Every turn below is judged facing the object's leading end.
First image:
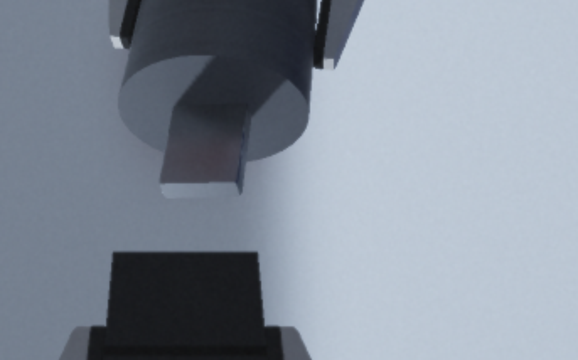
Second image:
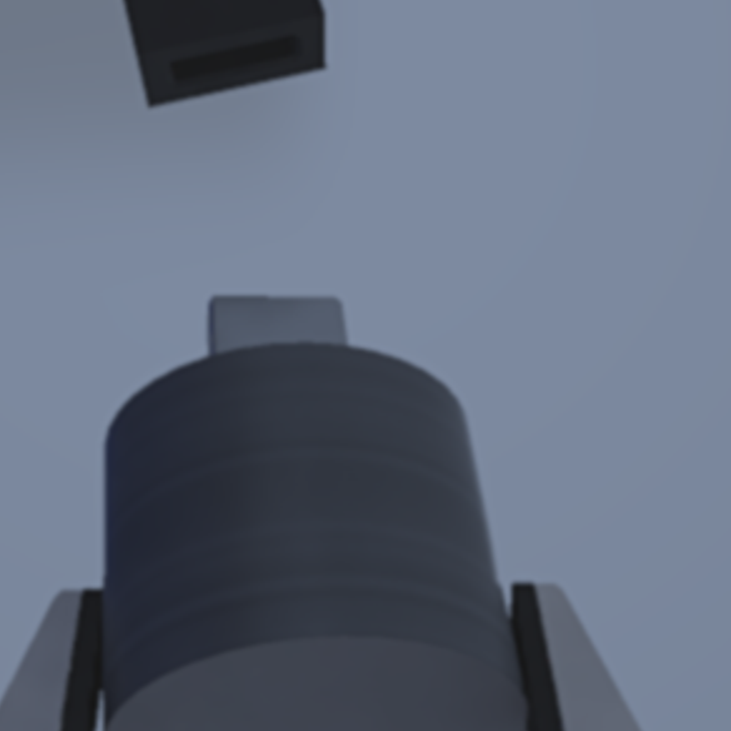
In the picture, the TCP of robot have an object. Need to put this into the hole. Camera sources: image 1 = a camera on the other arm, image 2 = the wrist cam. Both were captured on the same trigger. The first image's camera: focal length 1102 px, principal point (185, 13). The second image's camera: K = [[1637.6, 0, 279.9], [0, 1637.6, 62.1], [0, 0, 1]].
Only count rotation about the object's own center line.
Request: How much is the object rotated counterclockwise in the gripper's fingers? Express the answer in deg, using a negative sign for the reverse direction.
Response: 8
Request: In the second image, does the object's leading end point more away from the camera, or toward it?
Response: away
